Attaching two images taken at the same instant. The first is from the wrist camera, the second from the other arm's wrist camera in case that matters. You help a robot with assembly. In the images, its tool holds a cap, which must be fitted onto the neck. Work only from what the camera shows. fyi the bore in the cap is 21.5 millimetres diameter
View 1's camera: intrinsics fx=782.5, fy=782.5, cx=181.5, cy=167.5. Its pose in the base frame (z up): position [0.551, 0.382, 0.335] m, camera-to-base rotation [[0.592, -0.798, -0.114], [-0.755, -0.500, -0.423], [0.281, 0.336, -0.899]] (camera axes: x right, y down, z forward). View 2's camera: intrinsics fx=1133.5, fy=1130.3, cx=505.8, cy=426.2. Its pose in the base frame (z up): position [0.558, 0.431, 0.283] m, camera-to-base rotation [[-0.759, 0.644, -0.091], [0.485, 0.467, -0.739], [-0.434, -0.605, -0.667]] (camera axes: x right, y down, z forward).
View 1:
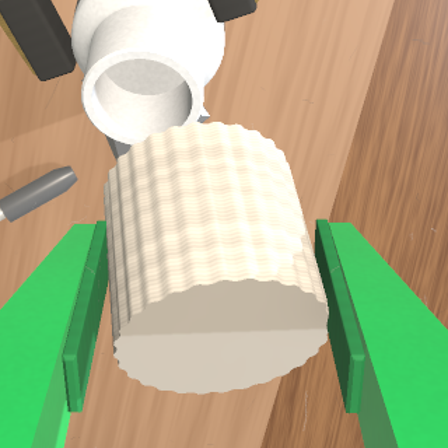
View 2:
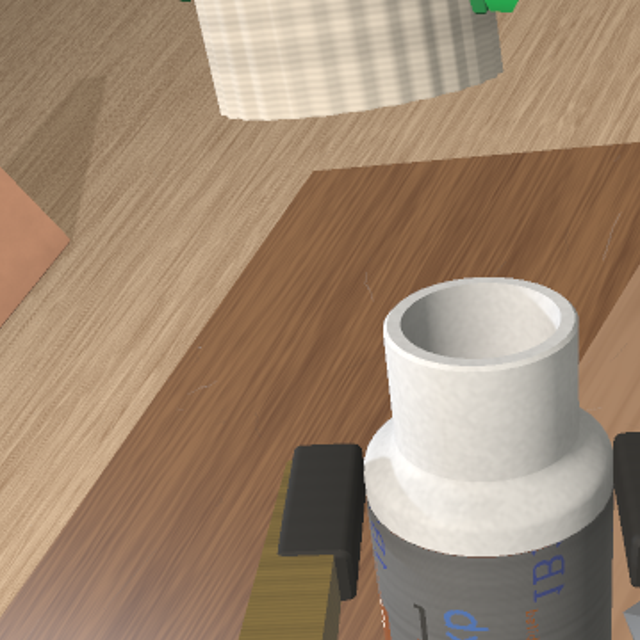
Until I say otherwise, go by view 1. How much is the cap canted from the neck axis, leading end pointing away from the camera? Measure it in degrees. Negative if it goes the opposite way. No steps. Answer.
-6

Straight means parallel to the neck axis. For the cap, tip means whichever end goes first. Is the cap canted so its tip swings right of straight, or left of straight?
Left

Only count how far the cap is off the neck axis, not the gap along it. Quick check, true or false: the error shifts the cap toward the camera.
True

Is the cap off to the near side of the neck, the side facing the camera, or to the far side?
near

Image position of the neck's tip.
(142, 101)

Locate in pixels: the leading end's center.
(197, 189)

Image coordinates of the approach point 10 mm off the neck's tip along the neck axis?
(138, 139)

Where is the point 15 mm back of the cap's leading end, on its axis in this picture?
(212, 276)

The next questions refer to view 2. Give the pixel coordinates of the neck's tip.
(480, 318)

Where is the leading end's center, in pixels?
(363, 89)

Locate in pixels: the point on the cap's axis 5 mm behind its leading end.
(352, 33)

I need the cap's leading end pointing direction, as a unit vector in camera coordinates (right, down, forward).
[0.13, 0.90, 0.42]

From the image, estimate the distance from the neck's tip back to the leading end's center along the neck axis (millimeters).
24.4

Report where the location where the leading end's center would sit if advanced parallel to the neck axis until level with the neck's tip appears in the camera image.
(387, 319)

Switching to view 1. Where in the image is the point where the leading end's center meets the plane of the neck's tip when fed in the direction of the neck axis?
(198, 87)

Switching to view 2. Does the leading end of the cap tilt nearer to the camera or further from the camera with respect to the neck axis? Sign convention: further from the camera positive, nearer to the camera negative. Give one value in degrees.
-9

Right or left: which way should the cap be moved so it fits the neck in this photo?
right

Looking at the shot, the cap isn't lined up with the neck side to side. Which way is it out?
Left
